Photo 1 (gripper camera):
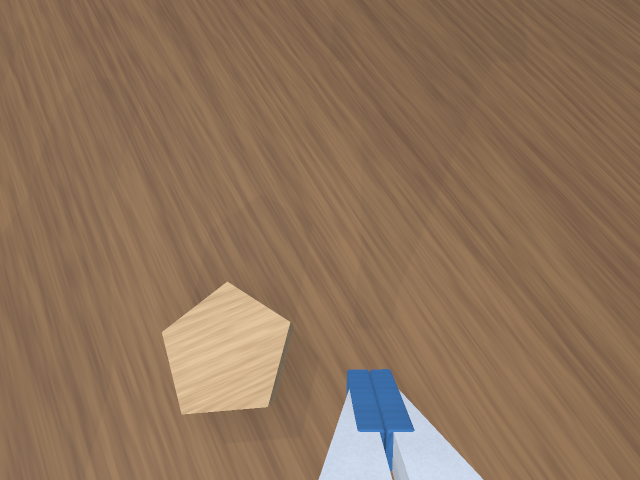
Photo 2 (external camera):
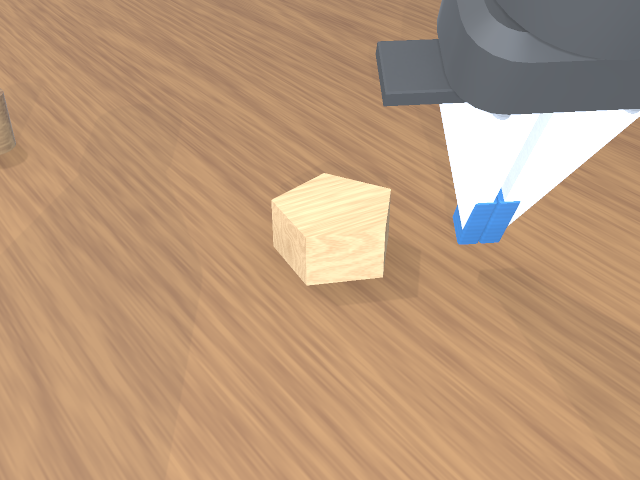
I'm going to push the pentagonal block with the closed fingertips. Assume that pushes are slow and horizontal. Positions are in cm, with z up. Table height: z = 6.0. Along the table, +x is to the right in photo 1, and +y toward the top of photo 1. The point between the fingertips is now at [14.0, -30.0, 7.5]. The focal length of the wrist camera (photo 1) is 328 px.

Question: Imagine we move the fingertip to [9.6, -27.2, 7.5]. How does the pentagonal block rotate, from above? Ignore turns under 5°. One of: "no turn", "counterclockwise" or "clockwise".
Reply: counterclockwise
